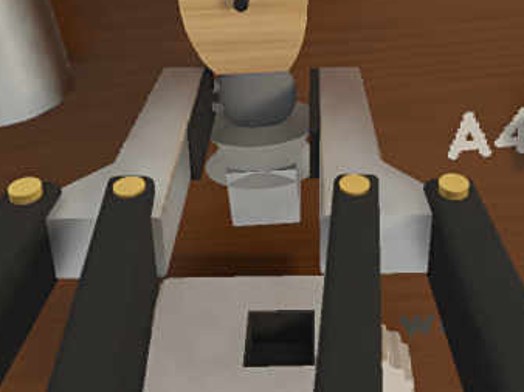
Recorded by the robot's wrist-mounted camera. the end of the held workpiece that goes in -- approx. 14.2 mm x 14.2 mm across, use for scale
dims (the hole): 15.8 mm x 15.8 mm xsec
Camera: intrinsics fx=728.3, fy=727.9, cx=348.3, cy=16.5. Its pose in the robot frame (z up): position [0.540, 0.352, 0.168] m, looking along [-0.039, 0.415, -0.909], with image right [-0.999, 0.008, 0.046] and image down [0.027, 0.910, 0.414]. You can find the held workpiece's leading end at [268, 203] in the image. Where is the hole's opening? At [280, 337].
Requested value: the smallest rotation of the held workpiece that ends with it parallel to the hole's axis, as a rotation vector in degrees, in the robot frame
[1, 0, -4]
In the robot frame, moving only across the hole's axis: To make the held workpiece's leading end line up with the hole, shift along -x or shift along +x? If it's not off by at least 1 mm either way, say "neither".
-x
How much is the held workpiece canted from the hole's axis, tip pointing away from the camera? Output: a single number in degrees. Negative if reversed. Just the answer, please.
1
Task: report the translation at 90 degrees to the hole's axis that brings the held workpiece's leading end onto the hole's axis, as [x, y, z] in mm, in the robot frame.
[-2.0, 0.1, -0.1]
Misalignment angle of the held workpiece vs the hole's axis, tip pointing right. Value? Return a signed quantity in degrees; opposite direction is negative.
4
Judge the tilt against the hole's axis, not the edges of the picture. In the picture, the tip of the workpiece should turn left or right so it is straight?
left
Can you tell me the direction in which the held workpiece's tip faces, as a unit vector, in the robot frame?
[-0.03, 1.00, -0.01]
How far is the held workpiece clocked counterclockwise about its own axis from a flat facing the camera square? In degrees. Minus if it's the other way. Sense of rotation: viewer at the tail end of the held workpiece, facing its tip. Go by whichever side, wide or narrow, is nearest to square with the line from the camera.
-7
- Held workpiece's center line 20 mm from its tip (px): [260, 127]
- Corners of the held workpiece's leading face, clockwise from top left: [240, 185], [299, 182], [298, 222], [234, 226]
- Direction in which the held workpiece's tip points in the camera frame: [0.04, 0.90, 0.43]
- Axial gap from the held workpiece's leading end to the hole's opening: 41 mm
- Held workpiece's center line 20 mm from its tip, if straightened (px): [266, 126]
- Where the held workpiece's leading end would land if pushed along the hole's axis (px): [272, 337]
